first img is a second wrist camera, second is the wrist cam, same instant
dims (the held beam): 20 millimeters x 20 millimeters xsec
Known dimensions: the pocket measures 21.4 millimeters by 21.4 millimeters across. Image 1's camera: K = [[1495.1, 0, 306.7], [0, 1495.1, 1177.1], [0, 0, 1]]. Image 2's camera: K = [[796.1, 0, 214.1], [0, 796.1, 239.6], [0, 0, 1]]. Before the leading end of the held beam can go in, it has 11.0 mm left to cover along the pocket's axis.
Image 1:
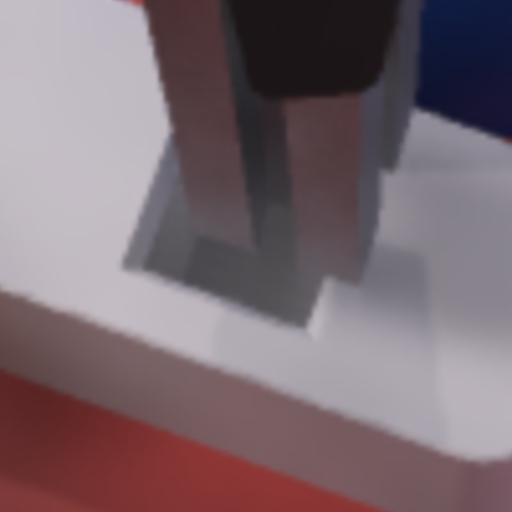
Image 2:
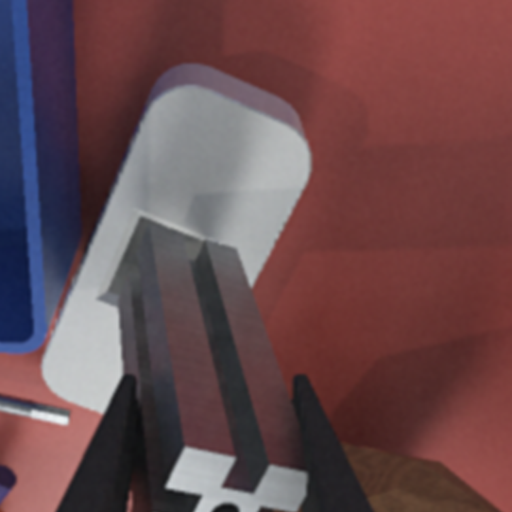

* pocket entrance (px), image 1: (254, 207)
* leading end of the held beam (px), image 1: (303, 169)
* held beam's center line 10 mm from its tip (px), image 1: (300, 120)
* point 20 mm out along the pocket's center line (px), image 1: (248, 86)
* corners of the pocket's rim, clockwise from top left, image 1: (201, 94), (367, 155), (306, 320), (140, 259)
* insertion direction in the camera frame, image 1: [-0.01, 0.01, 1.00]
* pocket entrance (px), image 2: (165, 274)
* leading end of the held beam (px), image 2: (176, 274)
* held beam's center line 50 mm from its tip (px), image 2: (208, 430)
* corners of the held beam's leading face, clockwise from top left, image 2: (149, 222), (236, 248), (202, 323), (117, 300)
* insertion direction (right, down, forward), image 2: [0.00, -0.42, 0.91]
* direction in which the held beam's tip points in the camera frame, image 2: [-0.14, -0.46, 0.87]
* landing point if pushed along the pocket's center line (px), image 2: (178, 252)
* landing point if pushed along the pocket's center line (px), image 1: (303, 231)

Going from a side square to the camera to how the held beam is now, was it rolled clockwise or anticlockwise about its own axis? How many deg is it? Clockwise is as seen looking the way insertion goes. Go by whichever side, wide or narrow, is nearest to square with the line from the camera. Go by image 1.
clockwise, 22.2°

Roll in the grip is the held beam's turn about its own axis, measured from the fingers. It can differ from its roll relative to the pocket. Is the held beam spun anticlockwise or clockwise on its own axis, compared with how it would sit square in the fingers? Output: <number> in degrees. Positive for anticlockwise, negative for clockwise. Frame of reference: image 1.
-22.1

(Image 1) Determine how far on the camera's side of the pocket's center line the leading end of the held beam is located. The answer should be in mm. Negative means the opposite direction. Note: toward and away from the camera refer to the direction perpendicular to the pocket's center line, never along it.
2.9

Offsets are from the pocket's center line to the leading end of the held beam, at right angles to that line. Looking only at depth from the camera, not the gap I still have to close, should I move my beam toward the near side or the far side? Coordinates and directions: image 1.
Toward the far side.

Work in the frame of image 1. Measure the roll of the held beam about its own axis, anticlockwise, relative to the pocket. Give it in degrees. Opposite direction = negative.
2.0

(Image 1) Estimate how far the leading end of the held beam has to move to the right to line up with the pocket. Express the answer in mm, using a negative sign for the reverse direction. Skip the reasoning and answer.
-5.9

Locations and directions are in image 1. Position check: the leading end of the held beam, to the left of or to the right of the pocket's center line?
right

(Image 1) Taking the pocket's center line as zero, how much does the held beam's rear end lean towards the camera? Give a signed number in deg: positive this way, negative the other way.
8.4

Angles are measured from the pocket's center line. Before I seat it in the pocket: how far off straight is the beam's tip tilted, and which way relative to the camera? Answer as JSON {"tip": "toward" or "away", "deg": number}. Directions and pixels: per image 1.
{"tip": "away", "deg": 8.4}
